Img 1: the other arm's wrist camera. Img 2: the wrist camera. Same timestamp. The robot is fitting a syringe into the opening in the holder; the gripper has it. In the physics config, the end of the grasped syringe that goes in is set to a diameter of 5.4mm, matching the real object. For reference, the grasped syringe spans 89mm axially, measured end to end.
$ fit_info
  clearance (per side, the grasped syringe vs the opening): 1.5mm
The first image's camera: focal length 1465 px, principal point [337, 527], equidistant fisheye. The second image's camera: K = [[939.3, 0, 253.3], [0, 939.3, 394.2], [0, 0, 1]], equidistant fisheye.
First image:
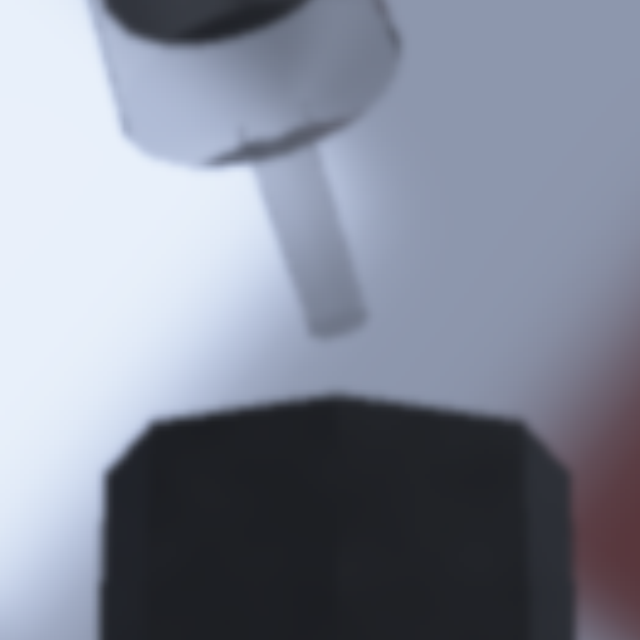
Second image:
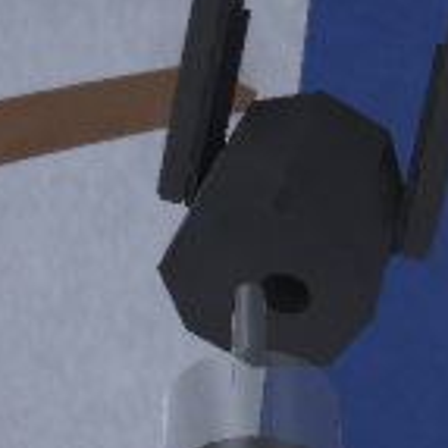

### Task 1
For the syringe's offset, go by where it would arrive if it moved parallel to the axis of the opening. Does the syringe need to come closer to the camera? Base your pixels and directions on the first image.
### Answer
No.

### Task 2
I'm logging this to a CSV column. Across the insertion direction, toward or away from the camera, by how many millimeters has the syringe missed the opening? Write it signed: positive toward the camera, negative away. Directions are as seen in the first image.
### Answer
6.7

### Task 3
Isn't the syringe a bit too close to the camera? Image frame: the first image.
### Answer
Yes

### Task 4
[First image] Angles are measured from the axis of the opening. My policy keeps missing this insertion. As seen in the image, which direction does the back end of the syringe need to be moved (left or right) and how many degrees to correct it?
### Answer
Right, 16 degrees

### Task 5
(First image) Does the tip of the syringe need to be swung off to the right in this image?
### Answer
No.

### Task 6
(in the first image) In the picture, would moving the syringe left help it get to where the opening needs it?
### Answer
Yes

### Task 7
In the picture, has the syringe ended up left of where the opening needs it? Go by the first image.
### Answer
No

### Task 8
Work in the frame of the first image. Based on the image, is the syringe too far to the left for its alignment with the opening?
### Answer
No
